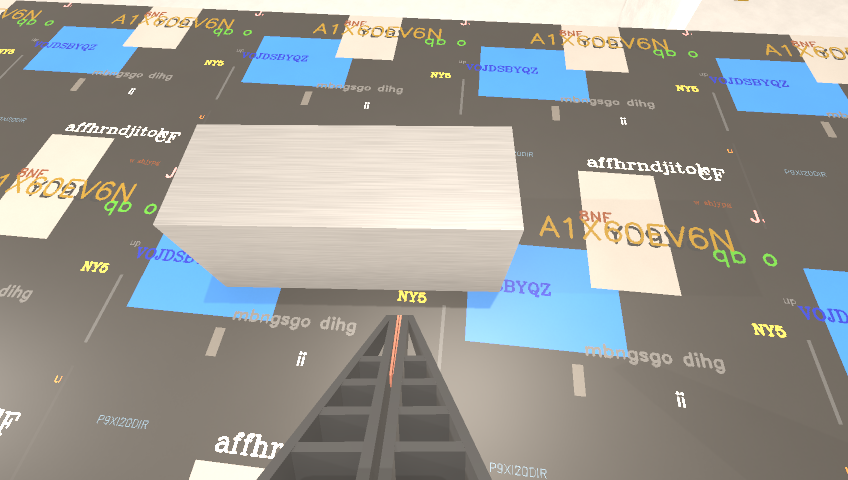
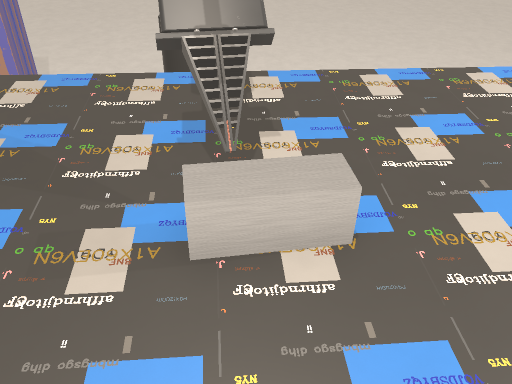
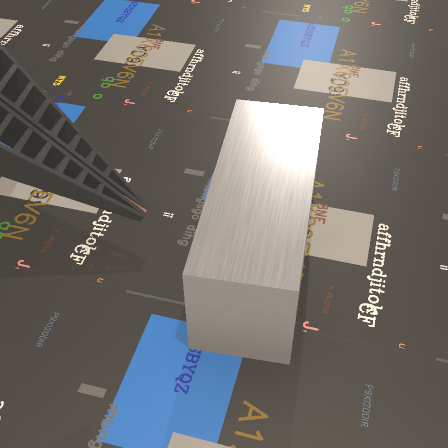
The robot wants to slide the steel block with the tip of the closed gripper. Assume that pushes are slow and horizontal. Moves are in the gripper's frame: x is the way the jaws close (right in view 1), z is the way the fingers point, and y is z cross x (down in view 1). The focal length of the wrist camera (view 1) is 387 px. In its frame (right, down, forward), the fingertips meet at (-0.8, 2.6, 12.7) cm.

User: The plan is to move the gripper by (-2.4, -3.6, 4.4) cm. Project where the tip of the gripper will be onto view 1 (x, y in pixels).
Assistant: (344, 182)

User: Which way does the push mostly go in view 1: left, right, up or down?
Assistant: up

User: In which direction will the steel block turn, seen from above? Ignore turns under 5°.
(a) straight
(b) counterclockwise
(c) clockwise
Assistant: a

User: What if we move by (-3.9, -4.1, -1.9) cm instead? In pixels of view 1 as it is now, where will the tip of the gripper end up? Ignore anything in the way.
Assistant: (228, 221)

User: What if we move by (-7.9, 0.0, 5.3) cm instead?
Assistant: (234, 258)

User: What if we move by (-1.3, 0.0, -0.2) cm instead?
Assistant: (359, 324)

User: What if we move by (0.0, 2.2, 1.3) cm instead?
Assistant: (404, 352)
